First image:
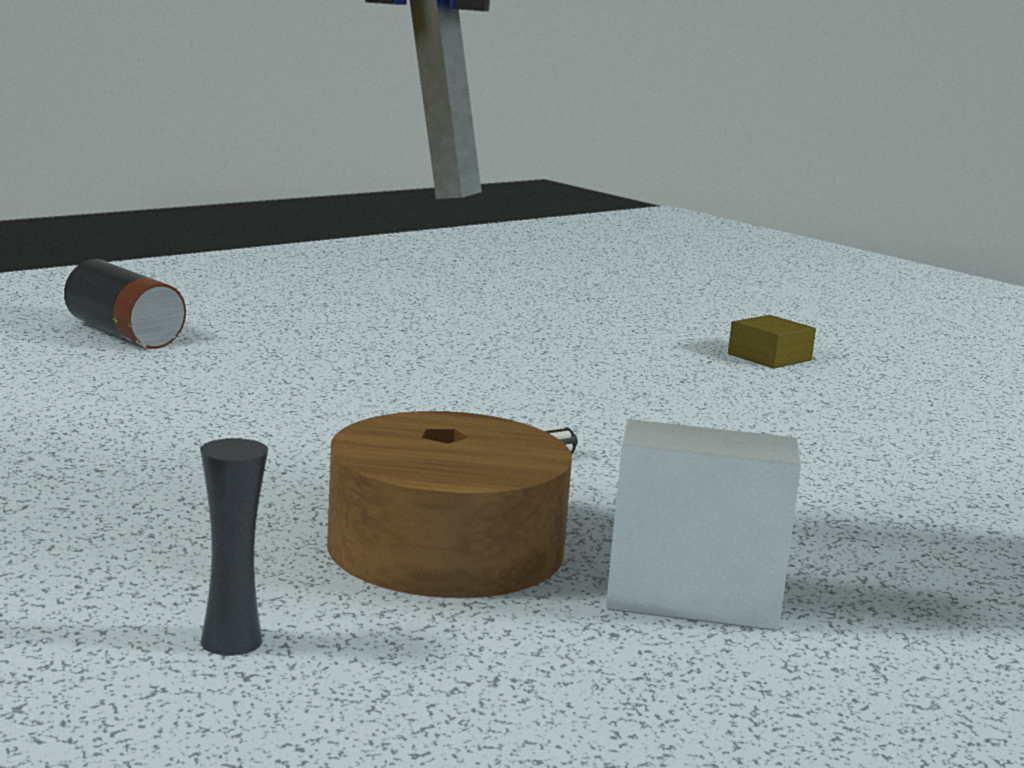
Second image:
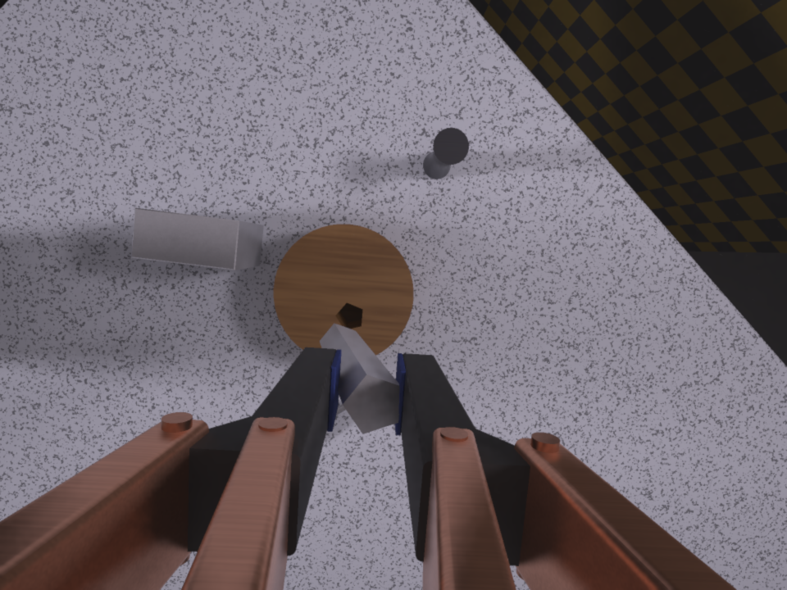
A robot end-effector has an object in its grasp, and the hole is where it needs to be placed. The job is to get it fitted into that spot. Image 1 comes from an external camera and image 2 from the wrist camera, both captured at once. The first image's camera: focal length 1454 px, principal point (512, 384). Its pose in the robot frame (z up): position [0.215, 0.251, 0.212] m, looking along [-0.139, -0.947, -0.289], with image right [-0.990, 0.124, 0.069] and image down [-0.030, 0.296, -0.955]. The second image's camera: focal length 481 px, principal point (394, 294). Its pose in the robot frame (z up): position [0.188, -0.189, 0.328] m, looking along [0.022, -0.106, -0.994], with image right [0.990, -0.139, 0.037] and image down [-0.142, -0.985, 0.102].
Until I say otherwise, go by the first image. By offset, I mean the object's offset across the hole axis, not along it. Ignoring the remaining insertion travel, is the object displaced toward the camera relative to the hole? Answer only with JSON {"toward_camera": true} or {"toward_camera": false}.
{"toward_camera": true}
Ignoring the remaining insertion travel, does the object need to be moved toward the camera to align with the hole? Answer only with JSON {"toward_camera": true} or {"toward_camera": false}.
{"toward_camera": false}
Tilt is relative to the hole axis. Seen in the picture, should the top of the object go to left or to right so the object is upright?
right
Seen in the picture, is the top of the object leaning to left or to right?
left
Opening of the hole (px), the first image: (443, 435)
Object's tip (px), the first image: (457, 194)
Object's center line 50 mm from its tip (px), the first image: (437, 40)
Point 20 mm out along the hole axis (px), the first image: (447, 380)
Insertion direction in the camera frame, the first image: [-0.07, 0.95, 0.29]
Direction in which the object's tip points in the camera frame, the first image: [0.12, 0.95, 0.28]
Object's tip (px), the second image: (339, 341)
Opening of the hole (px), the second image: (350, 316)
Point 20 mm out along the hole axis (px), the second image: (348, 322)
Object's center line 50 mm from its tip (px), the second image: (356, 373)
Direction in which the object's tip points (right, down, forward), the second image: [-0.22, -0.10, 0.97]
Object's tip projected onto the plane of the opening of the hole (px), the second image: (350, 312)
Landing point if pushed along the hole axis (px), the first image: (443, 437)
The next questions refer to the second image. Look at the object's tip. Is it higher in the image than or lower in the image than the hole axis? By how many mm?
Higher, 2 mm
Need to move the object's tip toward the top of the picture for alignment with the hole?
No
